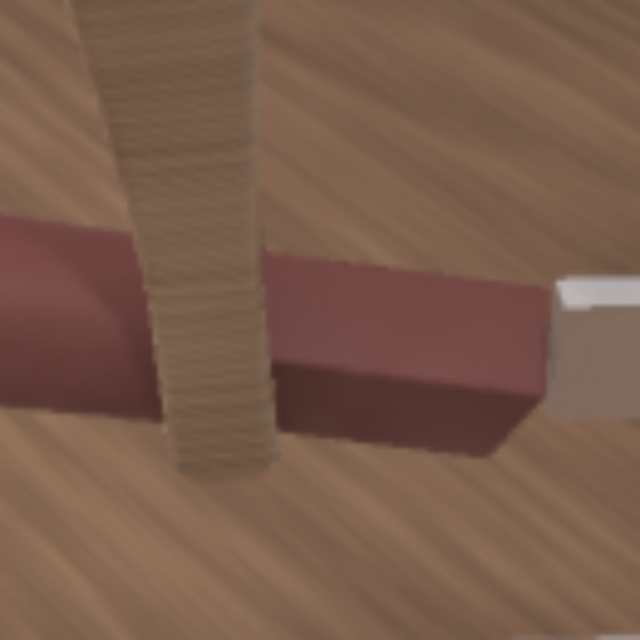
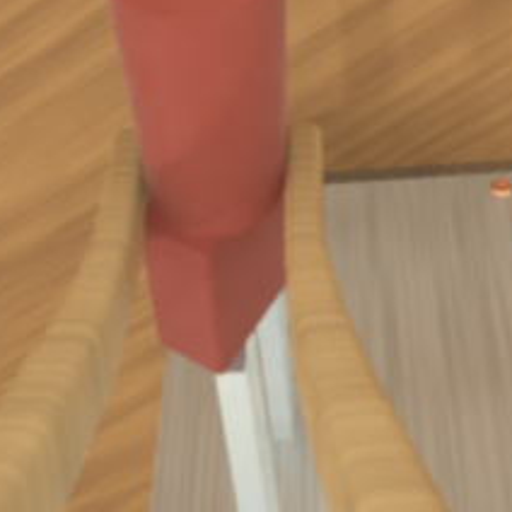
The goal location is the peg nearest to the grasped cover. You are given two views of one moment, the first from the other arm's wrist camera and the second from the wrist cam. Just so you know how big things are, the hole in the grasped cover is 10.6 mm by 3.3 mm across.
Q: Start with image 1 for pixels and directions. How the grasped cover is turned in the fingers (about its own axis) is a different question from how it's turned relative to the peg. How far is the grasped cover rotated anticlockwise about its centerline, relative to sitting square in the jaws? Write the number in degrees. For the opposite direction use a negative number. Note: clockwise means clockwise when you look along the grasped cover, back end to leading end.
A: -32

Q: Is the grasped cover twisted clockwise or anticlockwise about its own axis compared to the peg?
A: Clockwise

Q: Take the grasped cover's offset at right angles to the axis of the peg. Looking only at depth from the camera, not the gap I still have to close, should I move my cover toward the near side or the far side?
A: Toward the near side.

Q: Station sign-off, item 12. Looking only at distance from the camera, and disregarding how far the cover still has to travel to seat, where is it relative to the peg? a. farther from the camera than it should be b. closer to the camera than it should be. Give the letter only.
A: a

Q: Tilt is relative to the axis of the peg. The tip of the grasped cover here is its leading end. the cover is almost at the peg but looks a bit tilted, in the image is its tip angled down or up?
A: its tip is angled down.

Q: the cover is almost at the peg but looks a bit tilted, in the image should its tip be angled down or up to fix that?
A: its tip should be angled up.

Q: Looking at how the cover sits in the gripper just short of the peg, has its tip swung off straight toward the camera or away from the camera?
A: Its tip has swung 3° away from the camera.

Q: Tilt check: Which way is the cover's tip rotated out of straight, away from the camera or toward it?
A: The tip is rotated 3° away from the camera.
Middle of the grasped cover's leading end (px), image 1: (518, 376)
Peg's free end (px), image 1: (552, 350)
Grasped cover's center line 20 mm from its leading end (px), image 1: (240, 340)
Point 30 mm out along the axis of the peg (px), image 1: (128, 360)
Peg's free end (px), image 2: (232, 333)
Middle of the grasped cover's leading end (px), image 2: (230, 303)
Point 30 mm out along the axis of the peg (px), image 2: (200, 123)
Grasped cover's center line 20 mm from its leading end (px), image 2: (218, 190)
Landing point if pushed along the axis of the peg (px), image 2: (232, 317)
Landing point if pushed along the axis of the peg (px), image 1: (550, 375)

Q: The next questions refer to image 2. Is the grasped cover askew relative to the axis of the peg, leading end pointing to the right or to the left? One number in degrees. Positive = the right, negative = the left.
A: -1
